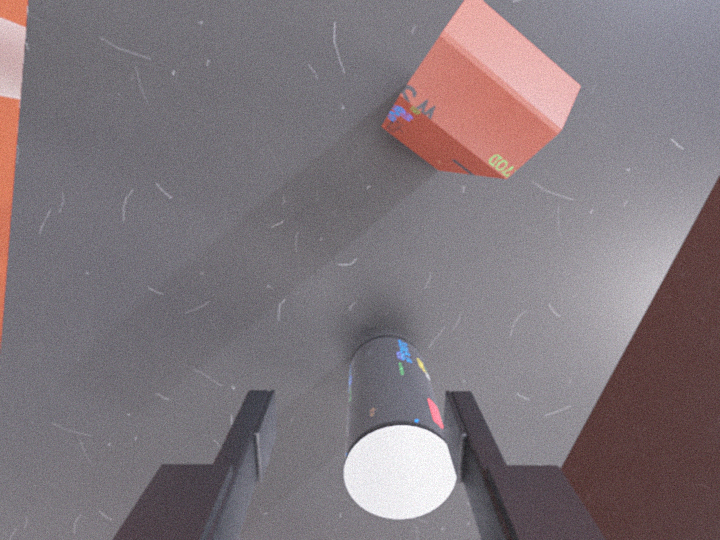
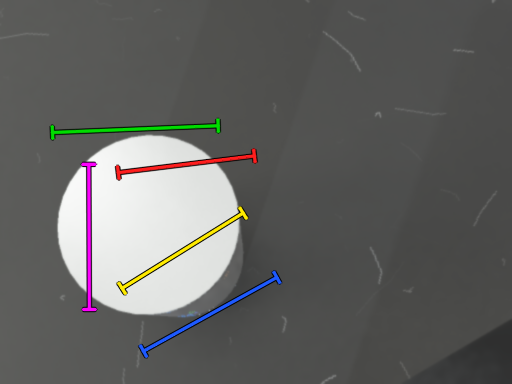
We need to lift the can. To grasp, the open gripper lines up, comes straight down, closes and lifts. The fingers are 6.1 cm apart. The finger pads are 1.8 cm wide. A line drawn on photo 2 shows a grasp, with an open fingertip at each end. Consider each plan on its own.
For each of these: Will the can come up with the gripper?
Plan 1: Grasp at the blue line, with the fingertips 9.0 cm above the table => No
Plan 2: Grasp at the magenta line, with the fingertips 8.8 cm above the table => No
